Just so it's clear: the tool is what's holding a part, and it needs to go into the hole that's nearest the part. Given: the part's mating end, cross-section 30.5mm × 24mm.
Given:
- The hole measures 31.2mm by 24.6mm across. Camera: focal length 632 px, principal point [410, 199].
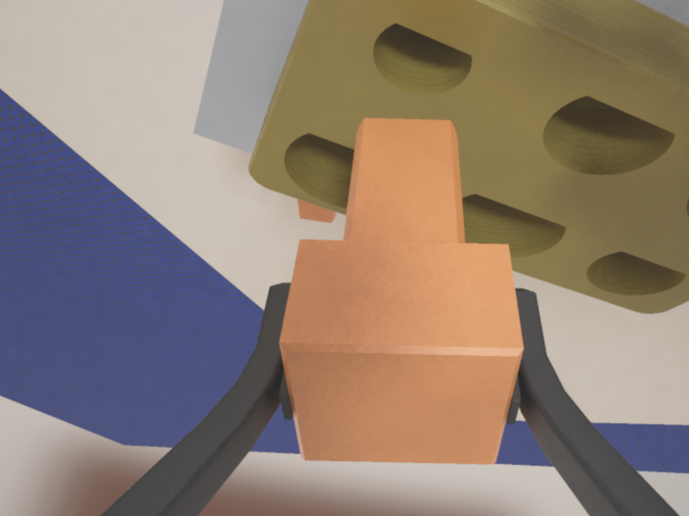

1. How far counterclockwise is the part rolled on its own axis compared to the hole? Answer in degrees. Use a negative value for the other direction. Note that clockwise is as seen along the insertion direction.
23.2
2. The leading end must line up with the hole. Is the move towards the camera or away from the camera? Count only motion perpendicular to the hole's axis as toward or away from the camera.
Towards
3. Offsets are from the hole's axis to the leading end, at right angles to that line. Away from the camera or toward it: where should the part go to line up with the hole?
Toward it
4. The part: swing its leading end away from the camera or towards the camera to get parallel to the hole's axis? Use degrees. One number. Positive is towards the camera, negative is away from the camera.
14.6
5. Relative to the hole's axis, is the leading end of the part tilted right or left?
Left
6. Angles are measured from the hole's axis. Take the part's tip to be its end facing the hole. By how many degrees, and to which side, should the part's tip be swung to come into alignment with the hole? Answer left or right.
4.8 degrees, right
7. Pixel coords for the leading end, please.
[406, 143]
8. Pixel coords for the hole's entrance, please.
[422, 58]
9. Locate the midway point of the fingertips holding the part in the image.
[402, 294]
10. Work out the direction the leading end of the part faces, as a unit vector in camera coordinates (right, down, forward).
[0.01, -0.67, 0.75]
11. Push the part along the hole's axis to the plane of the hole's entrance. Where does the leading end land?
[417, 79]
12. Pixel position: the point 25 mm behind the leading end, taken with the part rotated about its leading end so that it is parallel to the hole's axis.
[395, 211]
